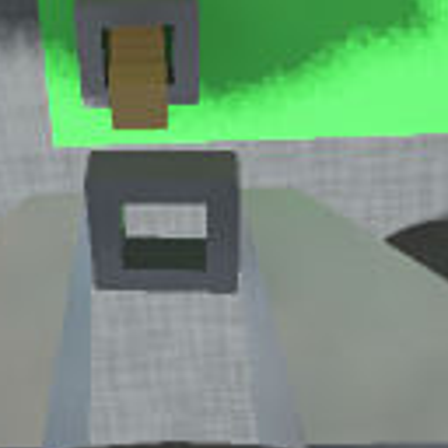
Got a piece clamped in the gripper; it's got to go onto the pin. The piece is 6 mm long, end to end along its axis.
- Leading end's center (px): (165, 206)
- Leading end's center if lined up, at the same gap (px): (139, 174)
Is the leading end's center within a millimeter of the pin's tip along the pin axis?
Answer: No
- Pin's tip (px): (138, 108)
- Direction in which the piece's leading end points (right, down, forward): [0.11, -0.52, 0.85]
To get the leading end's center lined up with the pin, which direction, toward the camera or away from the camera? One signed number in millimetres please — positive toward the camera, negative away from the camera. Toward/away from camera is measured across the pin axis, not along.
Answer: 5.4
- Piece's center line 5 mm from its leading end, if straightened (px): (166, 232)
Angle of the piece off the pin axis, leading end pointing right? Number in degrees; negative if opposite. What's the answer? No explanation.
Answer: 4
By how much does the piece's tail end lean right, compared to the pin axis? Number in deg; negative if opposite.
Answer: -4
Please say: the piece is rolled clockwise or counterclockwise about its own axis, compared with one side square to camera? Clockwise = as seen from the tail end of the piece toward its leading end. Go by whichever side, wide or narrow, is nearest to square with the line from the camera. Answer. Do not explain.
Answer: Counterclockwise
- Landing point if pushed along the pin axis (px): (162, 138)
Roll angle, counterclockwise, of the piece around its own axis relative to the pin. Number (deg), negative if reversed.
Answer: 0
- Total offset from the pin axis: 6.3 mm
